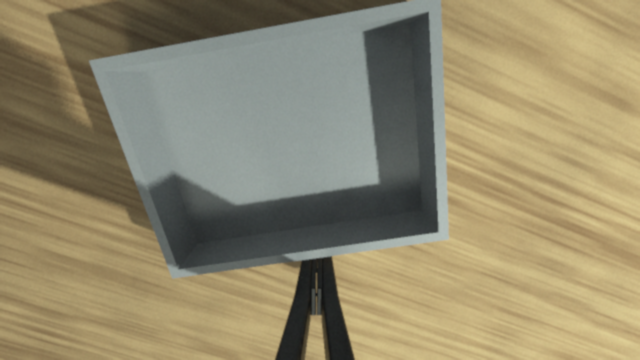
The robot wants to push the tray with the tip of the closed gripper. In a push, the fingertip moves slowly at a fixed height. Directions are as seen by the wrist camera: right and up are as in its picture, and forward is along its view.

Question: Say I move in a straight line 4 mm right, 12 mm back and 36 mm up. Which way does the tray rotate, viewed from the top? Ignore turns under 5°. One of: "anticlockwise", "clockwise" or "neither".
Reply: anticlockwise

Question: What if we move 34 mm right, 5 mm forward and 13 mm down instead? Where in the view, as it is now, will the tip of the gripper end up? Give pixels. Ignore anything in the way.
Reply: (382, 288)

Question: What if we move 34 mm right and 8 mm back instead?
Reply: (388, 271)
